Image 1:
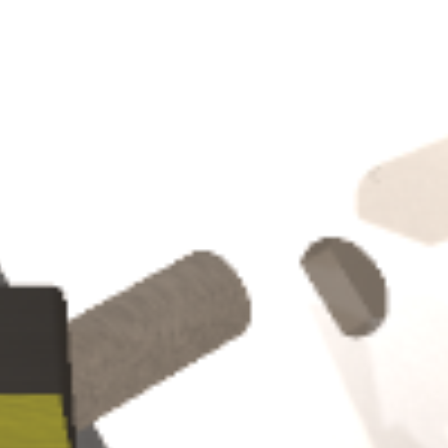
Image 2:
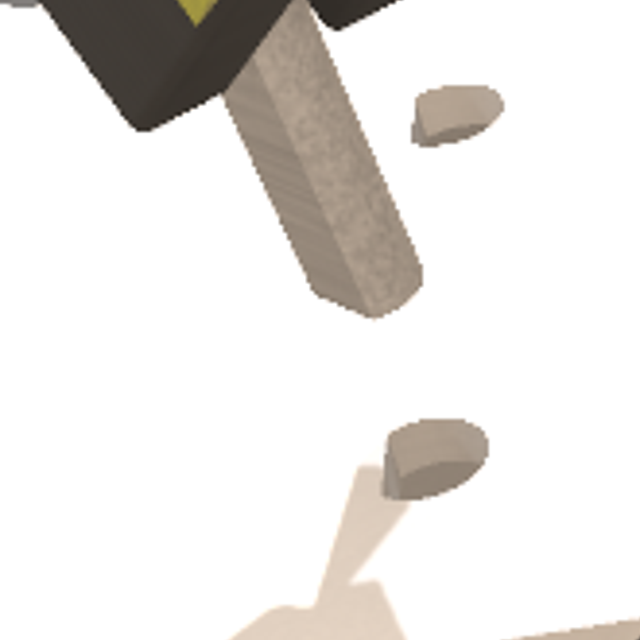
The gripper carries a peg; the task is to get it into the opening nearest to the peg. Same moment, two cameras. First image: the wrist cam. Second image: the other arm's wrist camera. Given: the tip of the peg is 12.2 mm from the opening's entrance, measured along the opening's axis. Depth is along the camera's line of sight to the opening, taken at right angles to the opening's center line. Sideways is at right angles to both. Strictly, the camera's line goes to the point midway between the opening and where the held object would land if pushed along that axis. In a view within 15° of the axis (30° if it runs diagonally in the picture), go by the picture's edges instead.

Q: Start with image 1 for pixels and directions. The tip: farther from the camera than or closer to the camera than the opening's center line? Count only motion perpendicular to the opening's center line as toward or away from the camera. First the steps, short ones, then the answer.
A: Image 1: tip at (215, 294), opening at (342, 287)
Image 2: tip at (368, 289), opening at (424, 458)
Let g be the gap along the axis, d the offset away from image 1's camera, and s the offset downward in image 1
s ≈ -5.1 mm
In image 1 it looks 9.4 mm out along the axis: 0.7 g + 0.71 d + 0.02 s = 9.4
In image 2 it looks -0.1 mm across the axis (right is positive): -0.97 d - 0.24 s = -0.1
Solving: g = 12.2 mm, d = 1.4 mm
Final answer: Farther

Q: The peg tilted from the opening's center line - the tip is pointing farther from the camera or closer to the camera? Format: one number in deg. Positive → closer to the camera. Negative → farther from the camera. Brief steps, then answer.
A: Tip at (215, 294)
10 mm back along its center line: (131, 342)
If it were straight, that would be at (136, 338)
The difference has a component of 6.8 px farther from the camera
At about 7.4 px/mm, that's 6.8 / 7.4 = 0.9 mm
Its tail end leans asin(0.9 / 10) = 5° that way, so its tip points closer to the camera
Final answer: 5

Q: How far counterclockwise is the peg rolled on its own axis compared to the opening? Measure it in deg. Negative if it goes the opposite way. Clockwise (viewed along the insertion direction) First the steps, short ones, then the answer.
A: Across its tip, its midline runs from (214, 325) to (215, 262)
Matched to the opening, that would run from (196, 307) to (235, 281)
So it's rolled about 43° counterclockwise
Final answer: 43

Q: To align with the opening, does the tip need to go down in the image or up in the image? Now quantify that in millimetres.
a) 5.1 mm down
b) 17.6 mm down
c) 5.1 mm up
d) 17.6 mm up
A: a
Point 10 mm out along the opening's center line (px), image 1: (270, 329)
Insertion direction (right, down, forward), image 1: [0.78, -0.41, 0.48]
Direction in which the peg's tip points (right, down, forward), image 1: [0.81, -0.44, 0.40]
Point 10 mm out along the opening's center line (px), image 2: (389, 351)
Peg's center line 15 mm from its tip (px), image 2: (291, 120)
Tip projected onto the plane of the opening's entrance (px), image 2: (410, 419)
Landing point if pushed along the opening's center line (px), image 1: (304, 245)

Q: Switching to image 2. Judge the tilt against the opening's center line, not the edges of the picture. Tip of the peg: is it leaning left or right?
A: Right.

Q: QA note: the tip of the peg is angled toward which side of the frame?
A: Right
